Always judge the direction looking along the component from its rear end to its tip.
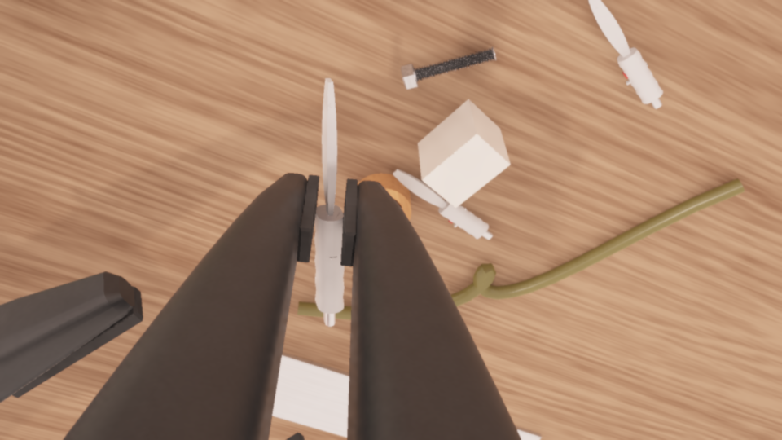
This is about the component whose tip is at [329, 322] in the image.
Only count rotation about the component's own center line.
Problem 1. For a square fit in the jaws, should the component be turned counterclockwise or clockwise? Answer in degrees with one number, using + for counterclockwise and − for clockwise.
-13.6
